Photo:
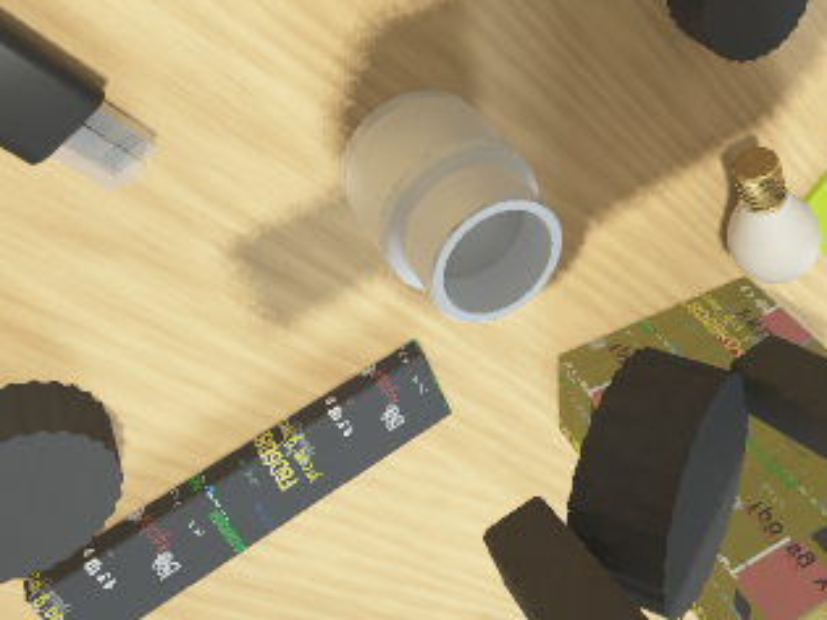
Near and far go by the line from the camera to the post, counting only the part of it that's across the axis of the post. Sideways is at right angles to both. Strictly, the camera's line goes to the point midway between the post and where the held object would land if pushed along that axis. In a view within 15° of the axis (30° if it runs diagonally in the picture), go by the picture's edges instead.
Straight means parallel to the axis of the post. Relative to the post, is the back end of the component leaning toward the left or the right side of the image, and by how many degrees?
Toward the right side, 30 degrees
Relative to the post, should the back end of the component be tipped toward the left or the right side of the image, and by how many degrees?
Toward the left side, 30 degrees
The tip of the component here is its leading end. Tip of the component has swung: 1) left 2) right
1
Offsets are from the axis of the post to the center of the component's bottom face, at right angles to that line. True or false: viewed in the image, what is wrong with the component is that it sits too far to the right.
False
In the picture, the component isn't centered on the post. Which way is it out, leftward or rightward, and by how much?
Leftward, 5 mm
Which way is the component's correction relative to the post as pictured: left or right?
Right
